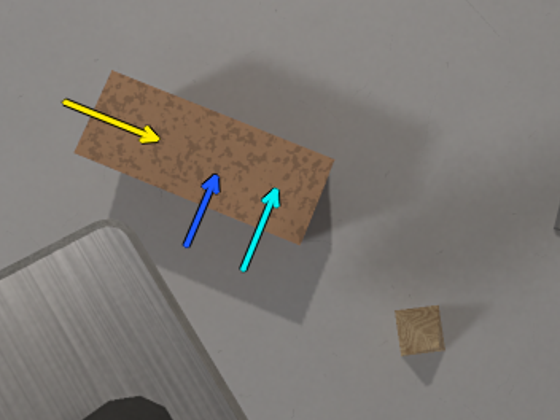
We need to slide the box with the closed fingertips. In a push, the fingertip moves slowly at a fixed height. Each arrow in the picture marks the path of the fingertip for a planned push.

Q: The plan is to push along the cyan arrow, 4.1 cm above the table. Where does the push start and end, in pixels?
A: From (243, 269) to (275, 191)

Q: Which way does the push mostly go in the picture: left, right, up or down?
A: up

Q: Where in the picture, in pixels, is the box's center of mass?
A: (215, 164)

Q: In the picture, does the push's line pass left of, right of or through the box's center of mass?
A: Right of it

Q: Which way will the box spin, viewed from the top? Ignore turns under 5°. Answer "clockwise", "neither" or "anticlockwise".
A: anticlockwise
